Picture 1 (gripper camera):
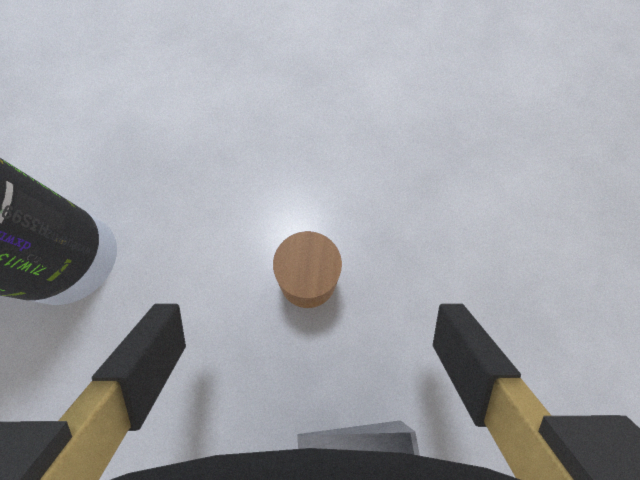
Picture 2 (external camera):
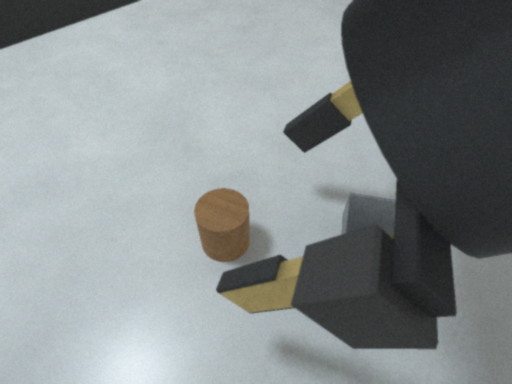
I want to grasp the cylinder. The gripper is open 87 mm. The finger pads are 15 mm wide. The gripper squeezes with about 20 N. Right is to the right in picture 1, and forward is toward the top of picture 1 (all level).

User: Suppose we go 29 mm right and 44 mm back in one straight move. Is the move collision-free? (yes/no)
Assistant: yes
